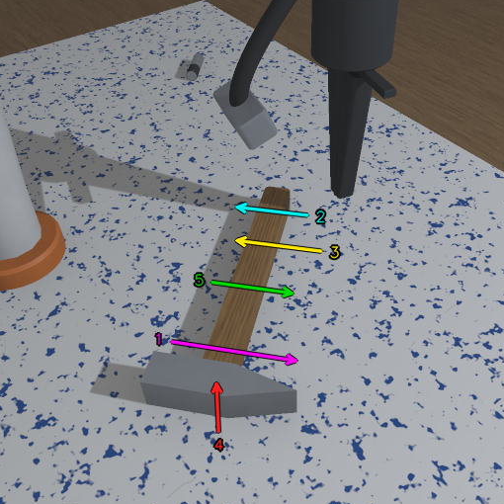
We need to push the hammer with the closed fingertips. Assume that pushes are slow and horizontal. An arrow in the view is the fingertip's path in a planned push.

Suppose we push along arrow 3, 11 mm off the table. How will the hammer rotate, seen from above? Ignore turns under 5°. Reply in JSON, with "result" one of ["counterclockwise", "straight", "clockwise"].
{"result": "counterclockwise"}
